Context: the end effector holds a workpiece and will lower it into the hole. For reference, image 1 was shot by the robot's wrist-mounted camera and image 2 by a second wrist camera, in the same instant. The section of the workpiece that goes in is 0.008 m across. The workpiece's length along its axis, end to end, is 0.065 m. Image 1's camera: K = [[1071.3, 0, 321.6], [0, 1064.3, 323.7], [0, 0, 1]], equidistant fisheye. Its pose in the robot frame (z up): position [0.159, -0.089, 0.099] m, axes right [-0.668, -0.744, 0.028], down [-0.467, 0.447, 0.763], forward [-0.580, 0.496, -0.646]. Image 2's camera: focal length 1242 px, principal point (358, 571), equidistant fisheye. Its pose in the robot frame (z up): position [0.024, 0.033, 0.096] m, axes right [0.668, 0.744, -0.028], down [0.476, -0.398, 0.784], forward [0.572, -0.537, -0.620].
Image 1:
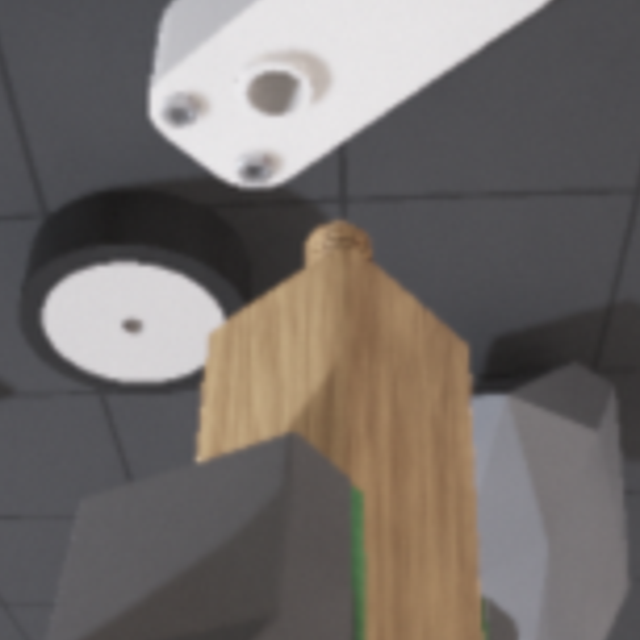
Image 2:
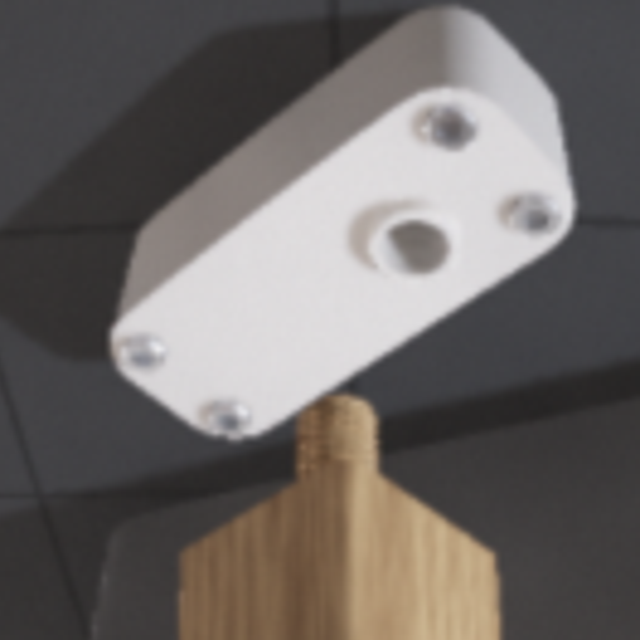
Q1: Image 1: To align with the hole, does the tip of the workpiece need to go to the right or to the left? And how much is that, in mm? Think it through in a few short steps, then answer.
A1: Tip at (339, 245), hole at (275, 93)
Gap along the axis ≈ 29.9 mm
Pushed straight in, it lands at (331, 97)
Its miss has a component of 55.8 px to the right
Scale that way ≈ 7.02 px/mm
Offset = 55.8 / 7.02 = 7.9 mm
Answer: left, 7.9 mm
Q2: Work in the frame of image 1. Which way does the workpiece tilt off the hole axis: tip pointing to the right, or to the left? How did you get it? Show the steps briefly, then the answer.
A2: Tip at (339, 245)
30 mm back along its center line: (337, 435)
If it were straight, that would be at (350, 448)
The difference has a component of 13.5 px to the left
At about 9.61 px/mm, that's 13.5 / 9.61 = 1.4 mm
Its tail end leans asin(1.4 / 30) = 3° that way, so its tip points to the right
Answer: right
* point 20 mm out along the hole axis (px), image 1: (274, 187)
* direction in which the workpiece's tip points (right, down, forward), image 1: [0.02, -0.71, 0.70]
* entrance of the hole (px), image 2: (414, 248)
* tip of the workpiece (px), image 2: (337, 419)
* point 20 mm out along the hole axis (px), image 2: (415, 361)
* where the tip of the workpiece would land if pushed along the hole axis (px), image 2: (347, 241)
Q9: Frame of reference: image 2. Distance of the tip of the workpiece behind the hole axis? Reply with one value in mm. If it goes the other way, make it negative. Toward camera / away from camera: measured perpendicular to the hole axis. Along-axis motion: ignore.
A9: -0.9
